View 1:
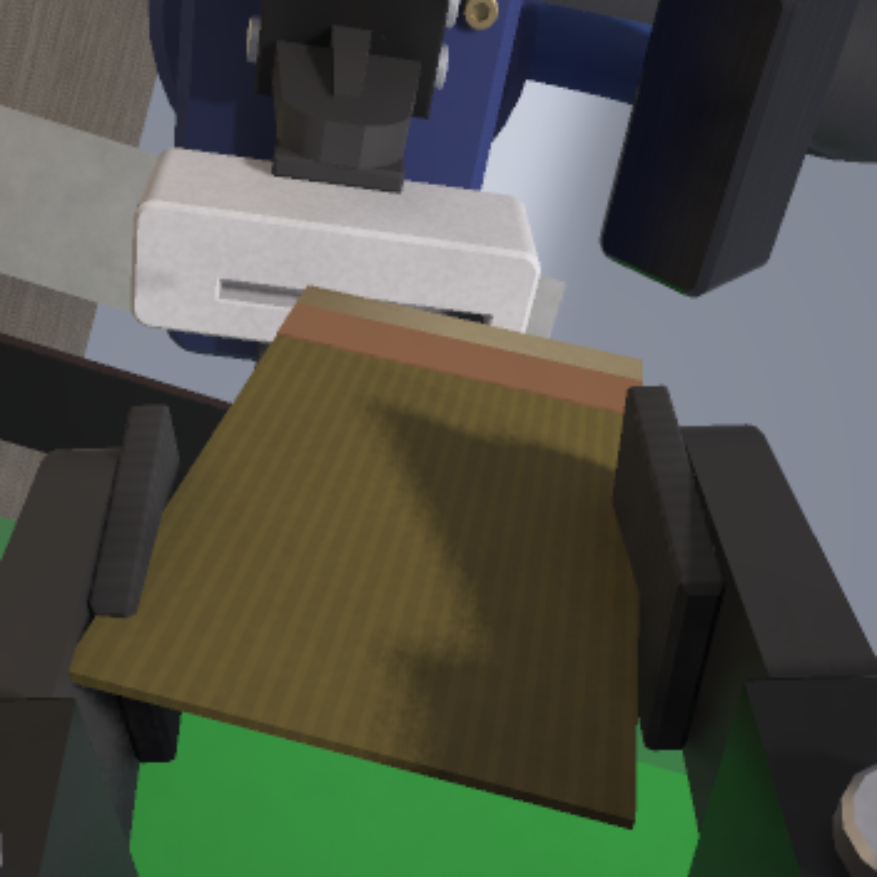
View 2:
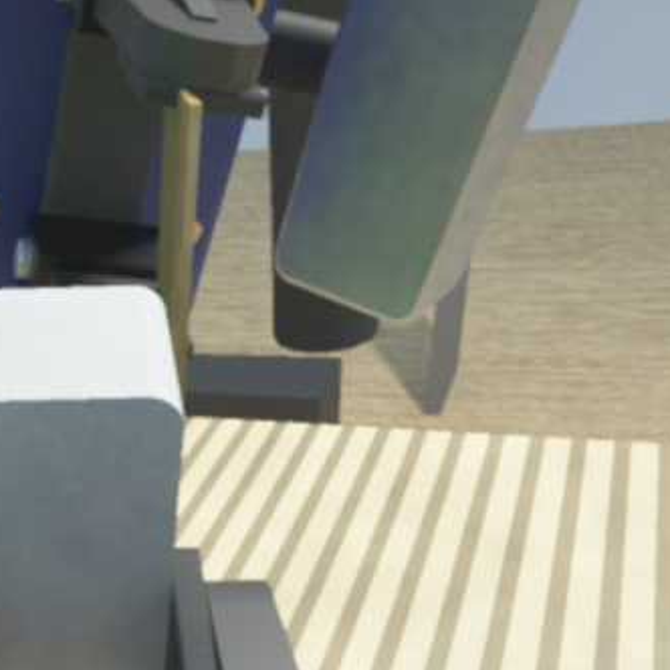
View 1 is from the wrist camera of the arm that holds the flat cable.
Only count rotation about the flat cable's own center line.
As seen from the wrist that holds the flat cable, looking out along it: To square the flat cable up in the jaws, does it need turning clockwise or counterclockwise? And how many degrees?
Counterclockwise, 11°
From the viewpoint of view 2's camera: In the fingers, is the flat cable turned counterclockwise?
Yes
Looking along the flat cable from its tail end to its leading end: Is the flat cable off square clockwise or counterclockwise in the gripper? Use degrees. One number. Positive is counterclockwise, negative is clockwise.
-11
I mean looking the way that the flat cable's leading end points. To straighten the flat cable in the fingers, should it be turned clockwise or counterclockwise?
Counterclockwise
